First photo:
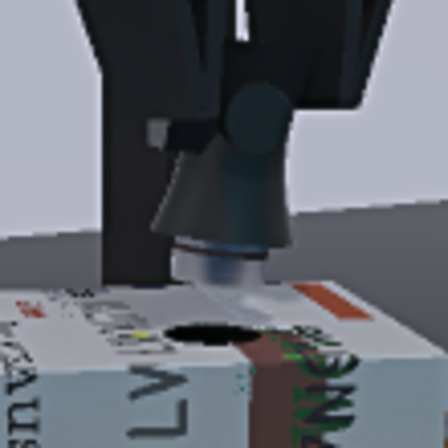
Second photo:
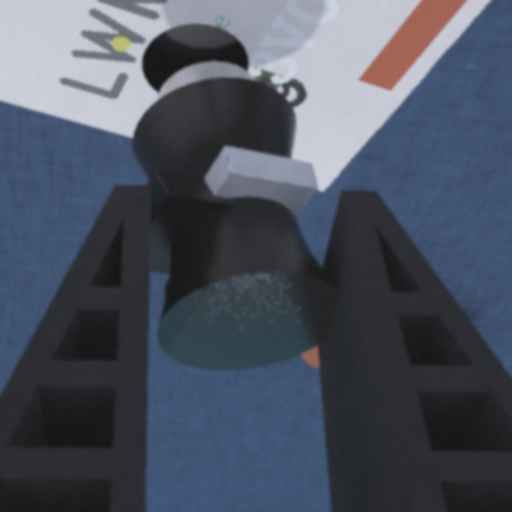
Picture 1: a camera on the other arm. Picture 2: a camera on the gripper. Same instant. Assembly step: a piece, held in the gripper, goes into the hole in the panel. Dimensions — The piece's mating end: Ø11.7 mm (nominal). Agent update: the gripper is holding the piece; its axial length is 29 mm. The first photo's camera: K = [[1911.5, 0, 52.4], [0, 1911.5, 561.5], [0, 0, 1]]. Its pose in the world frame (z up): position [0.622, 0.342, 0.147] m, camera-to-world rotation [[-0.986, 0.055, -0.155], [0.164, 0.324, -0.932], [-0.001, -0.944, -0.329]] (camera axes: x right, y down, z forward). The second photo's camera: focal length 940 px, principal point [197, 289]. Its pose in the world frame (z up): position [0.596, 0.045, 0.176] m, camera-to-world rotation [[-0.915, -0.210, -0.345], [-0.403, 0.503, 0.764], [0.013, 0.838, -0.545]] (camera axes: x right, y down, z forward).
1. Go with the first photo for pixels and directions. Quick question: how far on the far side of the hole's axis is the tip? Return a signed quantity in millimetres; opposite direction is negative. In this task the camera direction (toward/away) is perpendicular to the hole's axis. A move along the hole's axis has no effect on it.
2
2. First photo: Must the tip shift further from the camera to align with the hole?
No
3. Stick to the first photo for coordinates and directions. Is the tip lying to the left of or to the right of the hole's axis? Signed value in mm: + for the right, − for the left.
0
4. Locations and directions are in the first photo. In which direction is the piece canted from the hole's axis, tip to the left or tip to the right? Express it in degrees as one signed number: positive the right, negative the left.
-6
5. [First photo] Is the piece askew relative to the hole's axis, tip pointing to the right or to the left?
Left
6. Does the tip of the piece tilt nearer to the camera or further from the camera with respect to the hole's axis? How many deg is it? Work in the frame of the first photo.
Nearer, 4°
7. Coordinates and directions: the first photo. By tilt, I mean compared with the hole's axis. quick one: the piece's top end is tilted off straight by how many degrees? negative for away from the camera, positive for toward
-4°
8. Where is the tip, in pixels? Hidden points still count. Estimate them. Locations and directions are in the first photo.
[216, 282]
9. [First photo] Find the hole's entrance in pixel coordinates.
[211, 334]
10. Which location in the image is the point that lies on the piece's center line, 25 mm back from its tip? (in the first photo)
[243, 75]
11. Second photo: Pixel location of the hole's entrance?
[195, 65]
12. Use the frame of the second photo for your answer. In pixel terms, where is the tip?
[207, 99]
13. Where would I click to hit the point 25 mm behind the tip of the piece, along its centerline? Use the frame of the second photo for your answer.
[244, 289]
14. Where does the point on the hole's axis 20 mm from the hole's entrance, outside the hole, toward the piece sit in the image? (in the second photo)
[197, 203]
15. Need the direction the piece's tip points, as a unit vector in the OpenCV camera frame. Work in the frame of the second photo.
[-0.13, -0.84, 0.53]
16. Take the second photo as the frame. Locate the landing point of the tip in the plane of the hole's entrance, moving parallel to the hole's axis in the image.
[206, 59]
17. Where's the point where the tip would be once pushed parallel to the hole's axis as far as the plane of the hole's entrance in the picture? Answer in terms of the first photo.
[215, 331]
